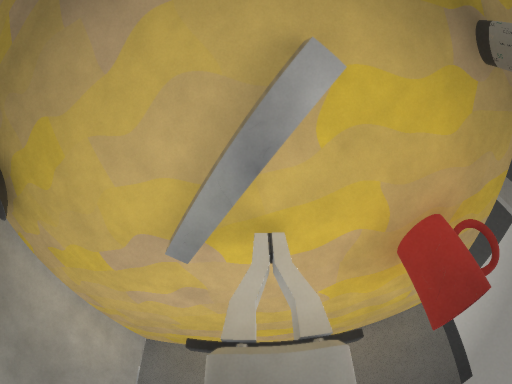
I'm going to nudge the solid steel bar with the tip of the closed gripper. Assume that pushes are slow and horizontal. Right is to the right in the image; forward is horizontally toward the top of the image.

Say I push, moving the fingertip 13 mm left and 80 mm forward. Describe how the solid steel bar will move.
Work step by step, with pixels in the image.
The push goes from (269, 238) to (249, 134).
In the image, it goes mostly up.
The center of mass is at (228, 178).
The push's line passes right of the center of mass.
Pushing up, right of the center of mass, turns it counterclockwise.
Answer: It slides, and turns counterclockwise by about 15° (seen from above).
